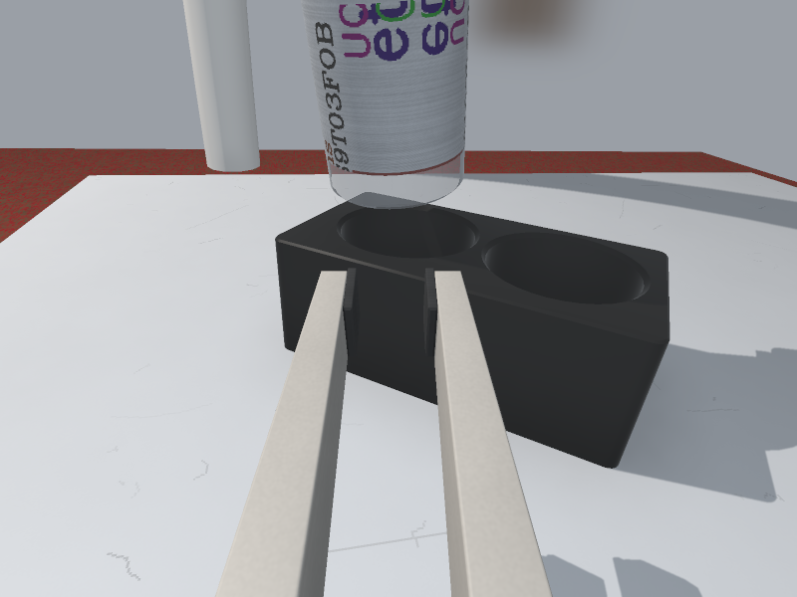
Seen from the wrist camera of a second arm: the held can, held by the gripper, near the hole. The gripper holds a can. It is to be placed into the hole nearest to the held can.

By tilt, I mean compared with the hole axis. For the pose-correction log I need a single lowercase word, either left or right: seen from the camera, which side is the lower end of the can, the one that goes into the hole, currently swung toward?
right

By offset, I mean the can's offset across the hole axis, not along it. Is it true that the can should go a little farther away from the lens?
No

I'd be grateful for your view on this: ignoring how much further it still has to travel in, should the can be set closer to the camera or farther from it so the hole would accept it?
closer

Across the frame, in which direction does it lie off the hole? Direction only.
left

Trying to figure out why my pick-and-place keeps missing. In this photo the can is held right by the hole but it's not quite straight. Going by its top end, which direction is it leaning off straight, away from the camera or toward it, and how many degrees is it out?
Toward the camera, 9°

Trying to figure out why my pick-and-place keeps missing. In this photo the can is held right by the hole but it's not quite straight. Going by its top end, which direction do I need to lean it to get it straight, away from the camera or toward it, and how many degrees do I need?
Away from the camera, 9°

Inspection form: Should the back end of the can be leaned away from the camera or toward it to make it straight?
The back end should be leaned 9° away from the camera.
